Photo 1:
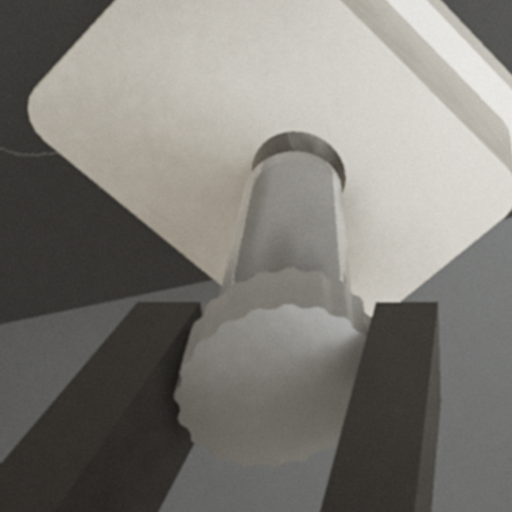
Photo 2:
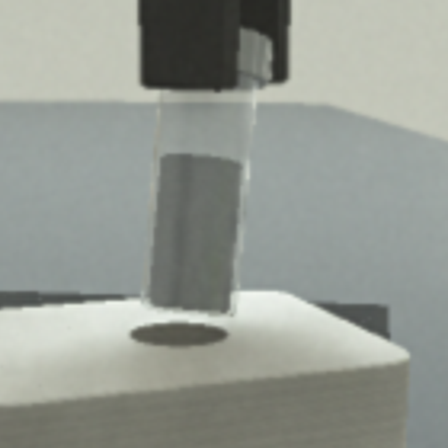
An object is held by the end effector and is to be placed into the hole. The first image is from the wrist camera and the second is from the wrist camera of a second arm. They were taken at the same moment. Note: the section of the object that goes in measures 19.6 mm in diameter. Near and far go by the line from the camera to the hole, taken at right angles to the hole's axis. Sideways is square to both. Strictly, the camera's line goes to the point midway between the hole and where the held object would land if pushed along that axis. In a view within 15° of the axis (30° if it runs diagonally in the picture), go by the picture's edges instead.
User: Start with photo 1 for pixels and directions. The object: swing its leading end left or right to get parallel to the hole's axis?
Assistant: Right
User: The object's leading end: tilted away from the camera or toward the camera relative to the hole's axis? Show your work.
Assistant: Leading end at (293, 192)
50 mm back along its center line: (283, 357)
If it were straight, that would be at (181, 370)
The difference has a component of 47.6 px toward the camera
At about 6.13 px/mm, that's 47.6 / 6.13 = 7.8 mm
Its tail end leans asin(7.8 / 50) = 9° that way, so its leading end points away from the camera
So: Away
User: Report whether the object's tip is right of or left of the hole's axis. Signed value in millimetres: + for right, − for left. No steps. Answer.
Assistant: 1.2
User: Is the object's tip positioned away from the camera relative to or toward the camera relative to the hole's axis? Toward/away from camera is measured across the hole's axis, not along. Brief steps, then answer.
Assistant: Photo 1: leading end at (293, 192), hole at (298, 174)
Photo 2: leading end at (188, 313), hole at (178, 333)
Let g be the gap along the axis, d the offset away from photo 1's camera, and s the offset to the right in photo 1
s ≈ 1.2 mm
In photo 1 it looks 3.7 mm out along the axis: 0.51 g + 0.86 d - 0.01 s = 3.7
In photo 2 it looks 4.1 mm out along the axis: 0.97 g - 0.2 d + 0.14 s = 4.1
Solving: g = 4.4 mm, d = 1.7 mm
So: Away
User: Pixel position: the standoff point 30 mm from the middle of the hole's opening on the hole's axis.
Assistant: (247, 252)
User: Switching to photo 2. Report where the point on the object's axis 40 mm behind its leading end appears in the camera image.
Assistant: (205, 116)
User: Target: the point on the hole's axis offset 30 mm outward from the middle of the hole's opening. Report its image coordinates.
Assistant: (178, 186)
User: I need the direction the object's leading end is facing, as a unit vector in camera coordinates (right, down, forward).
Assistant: [-0.09, 1.00, 0.01]
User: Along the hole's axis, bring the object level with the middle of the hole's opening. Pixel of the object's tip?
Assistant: (188, 334)
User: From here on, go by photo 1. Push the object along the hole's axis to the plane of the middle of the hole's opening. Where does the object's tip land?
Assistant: (299, 183)
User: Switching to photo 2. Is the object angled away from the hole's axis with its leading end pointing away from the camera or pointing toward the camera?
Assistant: Toward
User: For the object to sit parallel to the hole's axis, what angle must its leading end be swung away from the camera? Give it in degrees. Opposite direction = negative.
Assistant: 14
